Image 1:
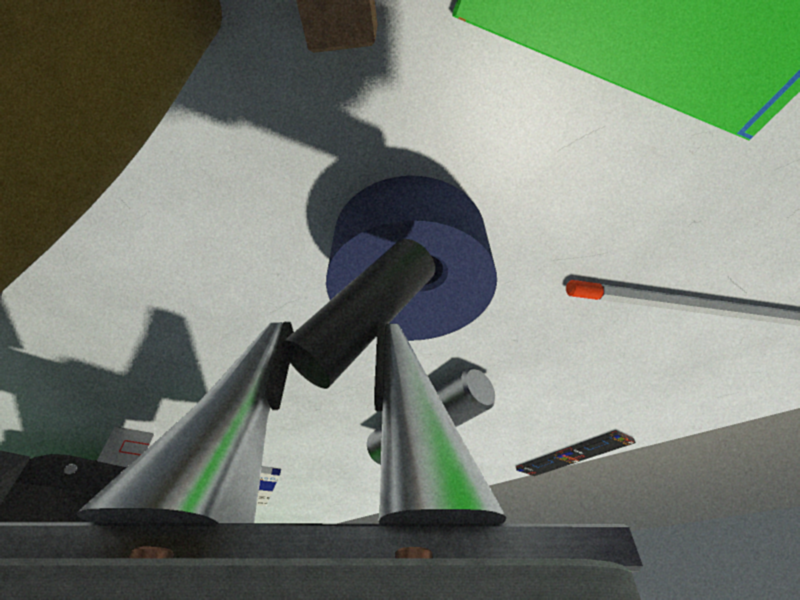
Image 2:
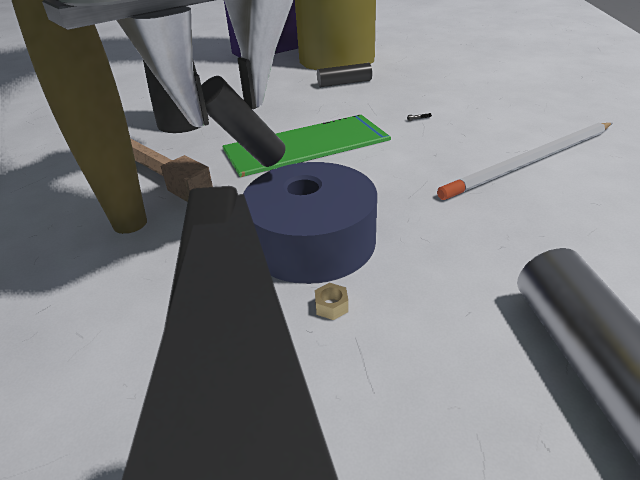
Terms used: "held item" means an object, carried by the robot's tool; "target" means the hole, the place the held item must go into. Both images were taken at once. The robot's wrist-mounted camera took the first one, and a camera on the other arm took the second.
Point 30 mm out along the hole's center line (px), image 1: (426, 345)

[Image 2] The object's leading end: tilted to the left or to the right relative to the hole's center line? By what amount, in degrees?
Right, 29 deg

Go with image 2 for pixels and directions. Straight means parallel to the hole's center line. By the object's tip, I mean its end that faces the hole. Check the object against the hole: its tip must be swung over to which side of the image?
Left
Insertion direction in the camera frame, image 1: [0.00, -0.74, 0.67]

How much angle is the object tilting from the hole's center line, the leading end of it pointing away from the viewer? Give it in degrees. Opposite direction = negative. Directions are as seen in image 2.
20
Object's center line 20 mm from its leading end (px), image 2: (246, 127)
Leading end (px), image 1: (413, 260)
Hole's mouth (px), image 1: (421, 273)
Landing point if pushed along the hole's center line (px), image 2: (275, 175)
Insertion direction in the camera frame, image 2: [0.05, 0.79, 0.61]
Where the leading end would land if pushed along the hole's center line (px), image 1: (412, 235)
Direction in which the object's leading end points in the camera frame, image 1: [0.56, -0.59, 0.58]
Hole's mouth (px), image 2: (302, 184)
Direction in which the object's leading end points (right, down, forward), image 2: [0.48, 0.42, 0.77]
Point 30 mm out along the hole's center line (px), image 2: (297, 123)

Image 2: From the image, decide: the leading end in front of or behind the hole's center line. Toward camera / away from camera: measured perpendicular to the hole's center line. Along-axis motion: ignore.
Behind

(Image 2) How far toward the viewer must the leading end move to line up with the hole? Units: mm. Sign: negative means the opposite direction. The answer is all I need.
11.0
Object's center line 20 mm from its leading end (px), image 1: (371, 301)

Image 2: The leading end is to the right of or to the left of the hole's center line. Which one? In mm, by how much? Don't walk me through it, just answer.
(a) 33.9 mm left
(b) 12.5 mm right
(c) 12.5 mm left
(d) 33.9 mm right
c

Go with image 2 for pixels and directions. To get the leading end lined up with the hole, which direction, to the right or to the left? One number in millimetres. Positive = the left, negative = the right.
-12.5
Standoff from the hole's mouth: 11.7 mm
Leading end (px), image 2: (272, 153)
